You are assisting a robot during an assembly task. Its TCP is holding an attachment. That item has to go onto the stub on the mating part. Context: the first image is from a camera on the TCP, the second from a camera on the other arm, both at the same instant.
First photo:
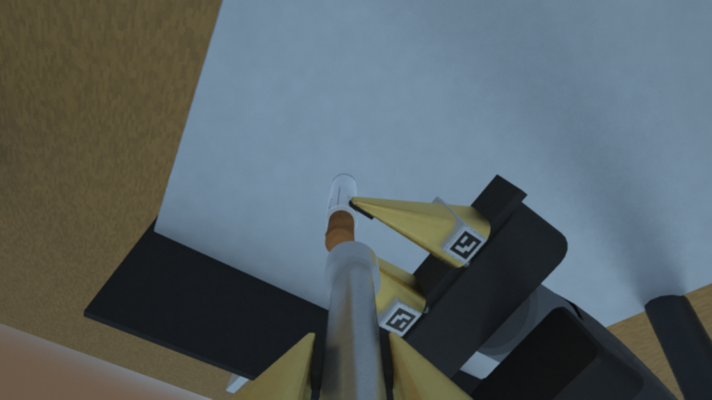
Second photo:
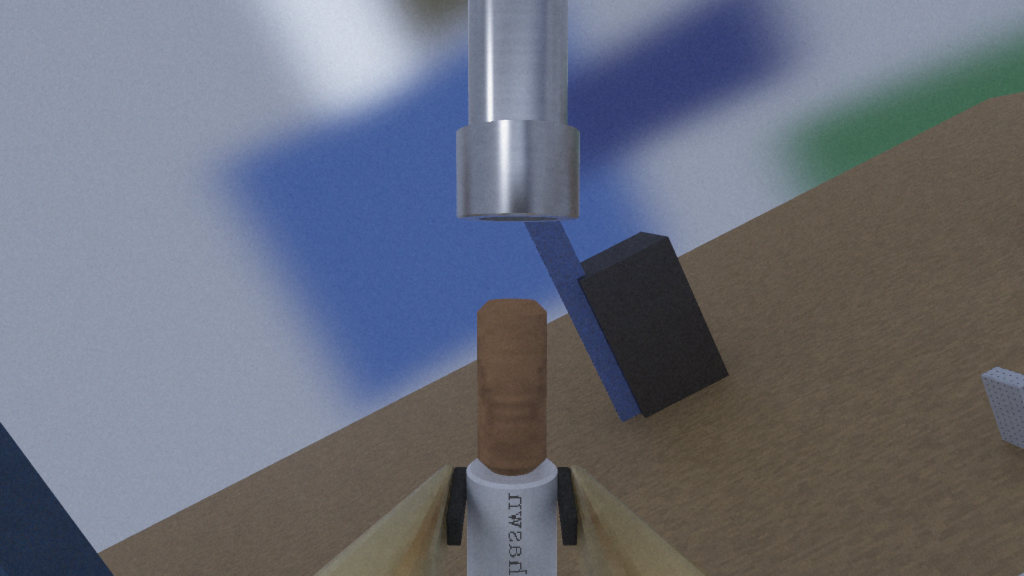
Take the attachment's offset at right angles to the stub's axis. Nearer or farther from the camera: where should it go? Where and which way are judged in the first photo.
nearer

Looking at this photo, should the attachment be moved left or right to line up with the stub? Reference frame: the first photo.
It should be moved left.

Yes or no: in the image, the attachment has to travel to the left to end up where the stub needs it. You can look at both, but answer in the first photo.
Yes

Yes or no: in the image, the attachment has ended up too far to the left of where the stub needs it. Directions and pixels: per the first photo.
No
